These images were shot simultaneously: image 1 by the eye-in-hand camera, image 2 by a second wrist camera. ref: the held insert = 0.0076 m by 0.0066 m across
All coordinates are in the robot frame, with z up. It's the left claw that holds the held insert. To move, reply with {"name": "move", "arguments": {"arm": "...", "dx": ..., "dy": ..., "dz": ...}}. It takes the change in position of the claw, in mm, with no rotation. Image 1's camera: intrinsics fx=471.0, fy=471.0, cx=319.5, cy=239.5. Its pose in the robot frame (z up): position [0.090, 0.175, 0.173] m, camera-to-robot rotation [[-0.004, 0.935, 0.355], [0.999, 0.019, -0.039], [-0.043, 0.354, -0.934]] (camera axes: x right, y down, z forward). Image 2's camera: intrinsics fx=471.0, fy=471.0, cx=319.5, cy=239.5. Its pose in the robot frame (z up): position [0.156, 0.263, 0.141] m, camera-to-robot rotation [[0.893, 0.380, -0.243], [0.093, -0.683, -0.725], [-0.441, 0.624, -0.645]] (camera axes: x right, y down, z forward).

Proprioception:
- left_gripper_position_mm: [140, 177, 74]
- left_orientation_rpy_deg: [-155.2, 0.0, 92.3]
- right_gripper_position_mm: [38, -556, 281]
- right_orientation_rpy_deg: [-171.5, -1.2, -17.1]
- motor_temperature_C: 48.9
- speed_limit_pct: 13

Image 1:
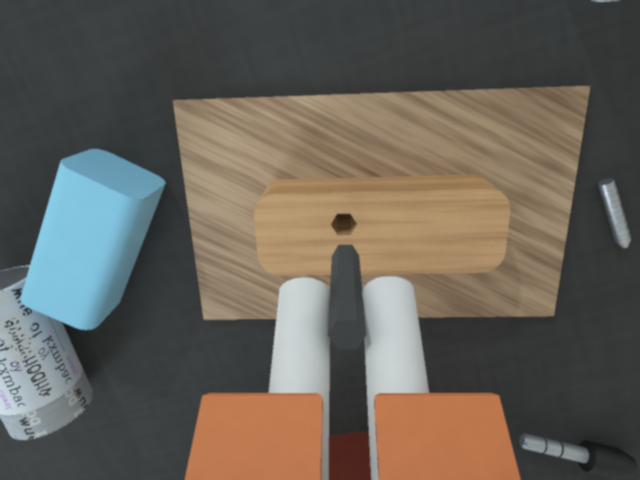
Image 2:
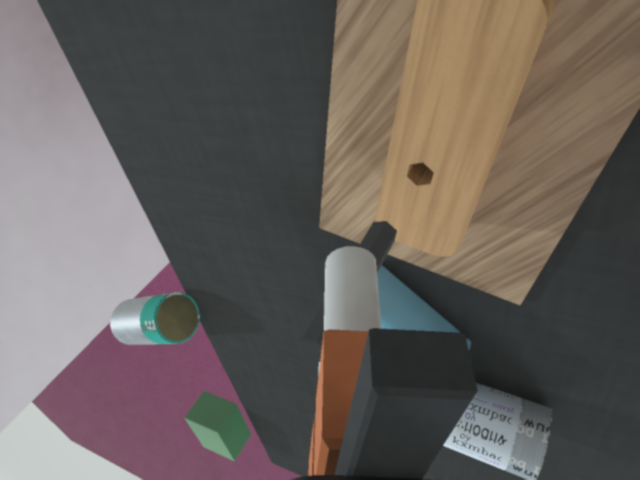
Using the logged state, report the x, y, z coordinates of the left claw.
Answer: [140, 177, 74]
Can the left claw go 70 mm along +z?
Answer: {"name": "move", "arguments": {"arm": "left", "dx": 0, "dy": 0, "dz": 70}}
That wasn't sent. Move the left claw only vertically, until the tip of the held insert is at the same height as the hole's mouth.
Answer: {"name": "move", "arguments": {"arm": "left", "dx": 0, "dy": 0, "dz": -29}}
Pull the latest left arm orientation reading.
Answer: [-155.2, 0.0, 92.3]
